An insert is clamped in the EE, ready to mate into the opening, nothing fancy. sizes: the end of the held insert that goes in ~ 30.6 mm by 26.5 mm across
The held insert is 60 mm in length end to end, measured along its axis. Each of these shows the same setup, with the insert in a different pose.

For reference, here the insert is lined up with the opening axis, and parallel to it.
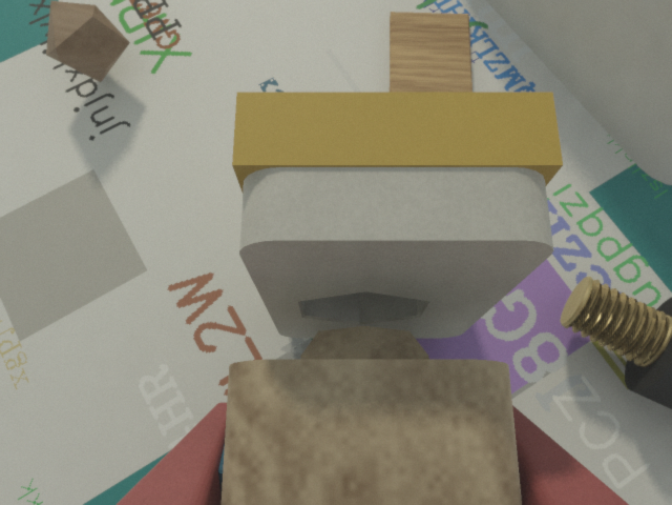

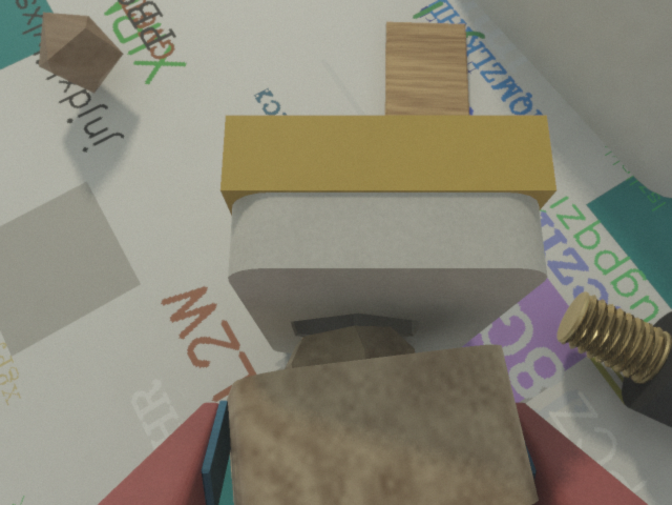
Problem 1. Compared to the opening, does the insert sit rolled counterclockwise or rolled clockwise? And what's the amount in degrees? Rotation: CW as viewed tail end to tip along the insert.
clockwise, 12 degrees
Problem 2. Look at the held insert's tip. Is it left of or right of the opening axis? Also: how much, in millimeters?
left, 3 mm
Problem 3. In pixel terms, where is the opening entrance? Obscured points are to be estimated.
(355, 329)
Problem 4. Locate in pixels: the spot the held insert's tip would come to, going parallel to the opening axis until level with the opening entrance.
(342, 329)
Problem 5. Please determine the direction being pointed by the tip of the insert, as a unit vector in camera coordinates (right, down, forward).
[-0.15, -0.94, 0.31]

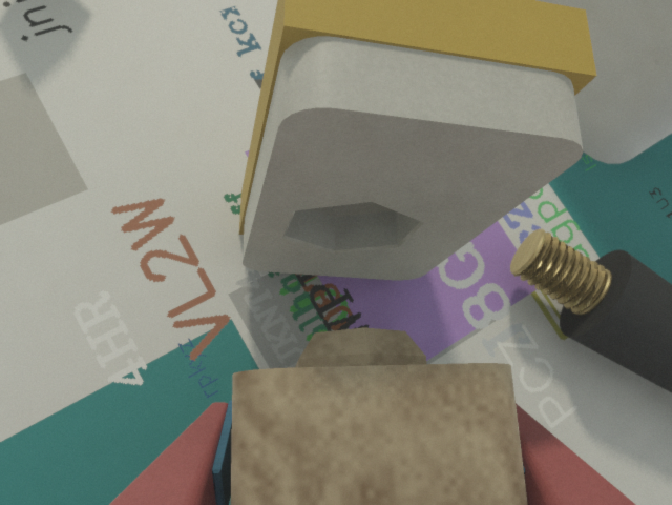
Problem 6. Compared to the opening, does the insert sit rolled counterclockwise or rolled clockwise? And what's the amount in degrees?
counterclockwise, 7 degrees
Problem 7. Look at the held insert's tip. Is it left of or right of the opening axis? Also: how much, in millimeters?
right, 1 mm
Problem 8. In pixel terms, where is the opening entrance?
(350, 230)
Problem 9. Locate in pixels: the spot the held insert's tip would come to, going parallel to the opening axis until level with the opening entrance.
(355, 242)
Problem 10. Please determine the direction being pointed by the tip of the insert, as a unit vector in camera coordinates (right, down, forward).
[-0.04, -0.96, 0.28]

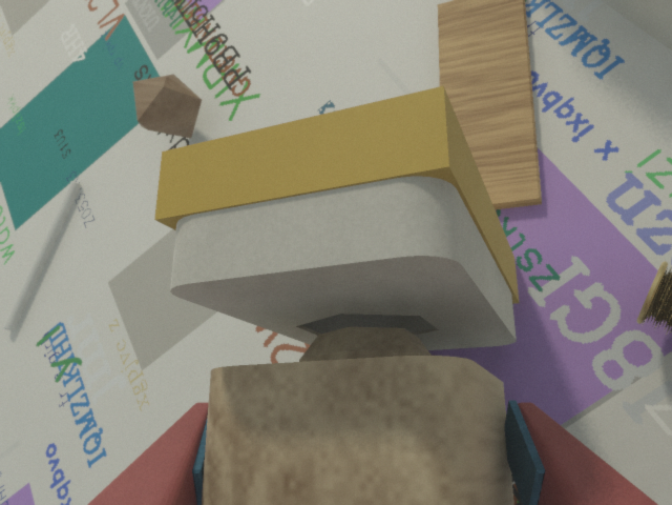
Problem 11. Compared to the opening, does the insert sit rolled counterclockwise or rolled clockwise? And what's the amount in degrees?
0 degrees
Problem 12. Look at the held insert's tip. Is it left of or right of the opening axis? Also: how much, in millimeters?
0 mm
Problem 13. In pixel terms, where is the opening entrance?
(368, 328)
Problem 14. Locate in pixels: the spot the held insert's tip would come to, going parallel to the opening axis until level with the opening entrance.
(368, 328)
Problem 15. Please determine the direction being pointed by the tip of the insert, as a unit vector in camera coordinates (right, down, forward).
[0.00, -0.95, 0.32]

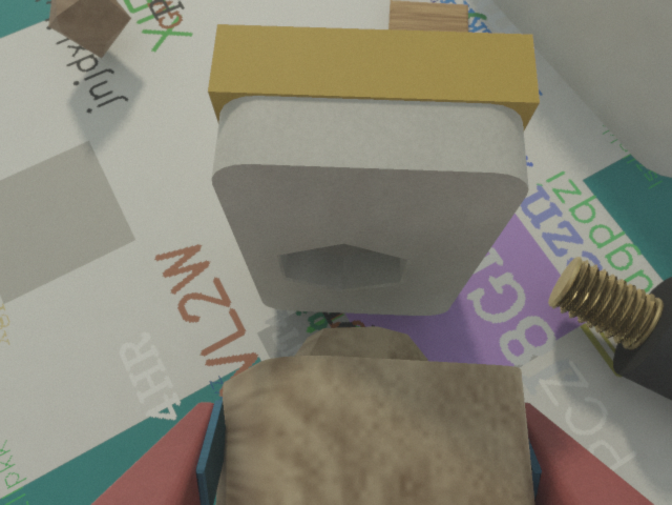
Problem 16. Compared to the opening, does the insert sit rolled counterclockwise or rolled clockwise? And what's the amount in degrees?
clockwise, 20 degrees
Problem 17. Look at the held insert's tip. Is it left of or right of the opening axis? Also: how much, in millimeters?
right, 4 mm
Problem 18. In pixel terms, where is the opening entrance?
(343, 270)
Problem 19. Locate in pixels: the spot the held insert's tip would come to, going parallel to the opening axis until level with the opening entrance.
(358, 278)
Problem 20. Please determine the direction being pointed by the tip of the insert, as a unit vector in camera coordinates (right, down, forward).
[0.00, -0.95, 0.32]

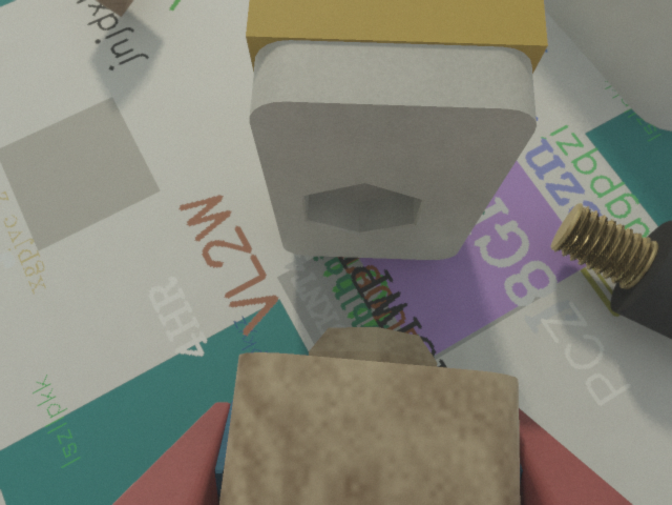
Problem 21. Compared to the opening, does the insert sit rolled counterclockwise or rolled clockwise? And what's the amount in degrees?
clockwise, 2 degrees
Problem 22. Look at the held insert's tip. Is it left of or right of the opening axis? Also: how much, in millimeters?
right, 3 mm
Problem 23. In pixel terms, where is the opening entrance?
(361, 211)
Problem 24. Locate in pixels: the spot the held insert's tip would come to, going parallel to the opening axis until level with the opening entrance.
(373, 210)
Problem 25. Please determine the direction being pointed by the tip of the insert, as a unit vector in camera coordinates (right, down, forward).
[0.08, -0.95, 0.31]

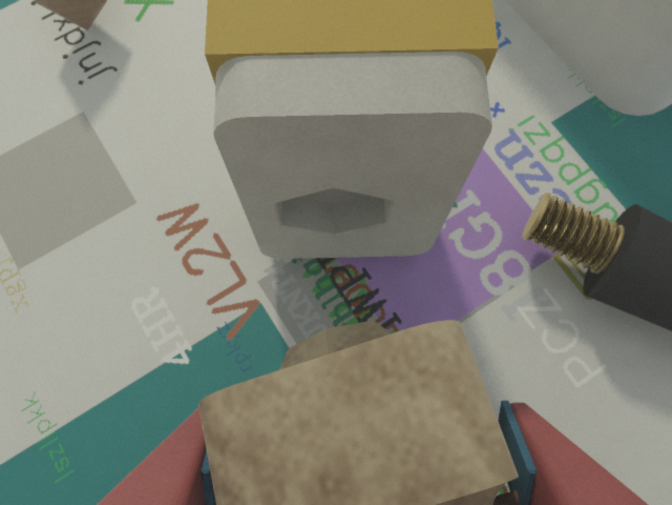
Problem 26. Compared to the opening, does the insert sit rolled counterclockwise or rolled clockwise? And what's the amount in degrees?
counterclockwise, 11 degrees
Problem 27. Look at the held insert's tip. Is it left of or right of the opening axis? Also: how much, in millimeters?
0 mm
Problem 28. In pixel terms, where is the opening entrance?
(333, 214)
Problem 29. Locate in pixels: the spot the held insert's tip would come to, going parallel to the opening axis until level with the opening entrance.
(332, 210)
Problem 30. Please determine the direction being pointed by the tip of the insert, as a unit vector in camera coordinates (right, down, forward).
[-0.27, -0.89, 0.38]

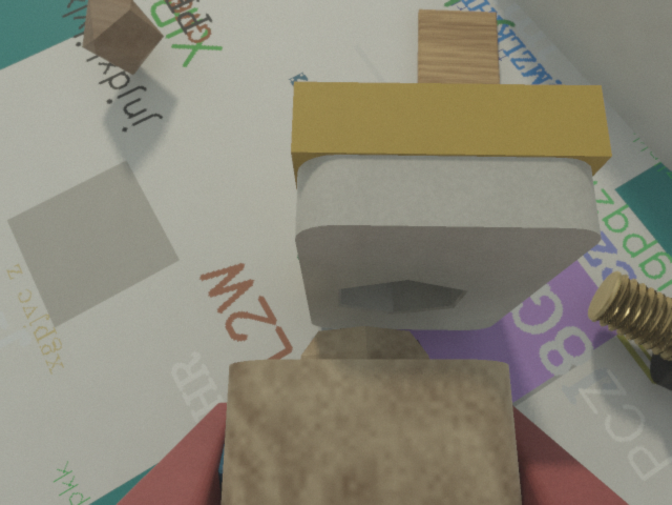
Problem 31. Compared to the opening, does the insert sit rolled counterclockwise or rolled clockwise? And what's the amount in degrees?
0 degrees
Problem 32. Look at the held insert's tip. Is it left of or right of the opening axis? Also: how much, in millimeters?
left, 8 mm
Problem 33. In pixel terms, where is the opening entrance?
(399, 299)
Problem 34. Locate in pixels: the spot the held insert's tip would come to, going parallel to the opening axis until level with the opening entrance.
(362, 296)
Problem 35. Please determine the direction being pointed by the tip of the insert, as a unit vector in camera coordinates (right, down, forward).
[0.00, -0.95, 0.32]
